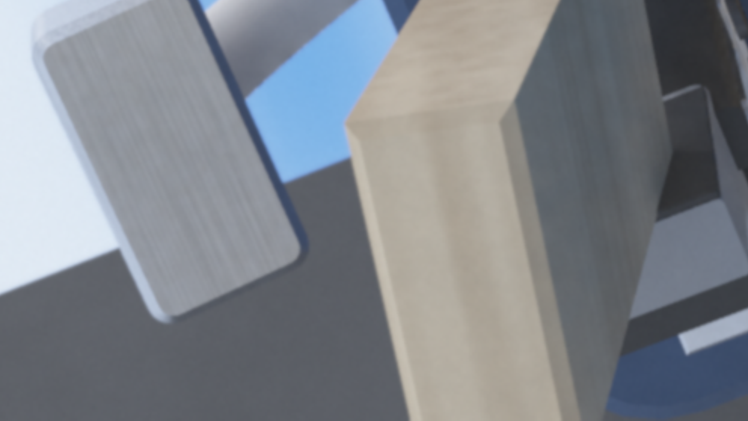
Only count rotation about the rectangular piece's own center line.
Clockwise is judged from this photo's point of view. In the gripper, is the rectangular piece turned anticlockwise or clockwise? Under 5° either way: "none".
clockwise

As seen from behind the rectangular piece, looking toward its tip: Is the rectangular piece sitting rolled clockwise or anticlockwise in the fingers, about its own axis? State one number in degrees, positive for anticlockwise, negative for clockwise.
12

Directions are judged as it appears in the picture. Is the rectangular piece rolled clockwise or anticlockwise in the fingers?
clockwise

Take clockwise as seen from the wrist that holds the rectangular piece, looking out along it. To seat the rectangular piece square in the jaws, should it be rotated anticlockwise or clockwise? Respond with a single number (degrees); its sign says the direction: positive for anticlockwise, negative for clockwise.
-12
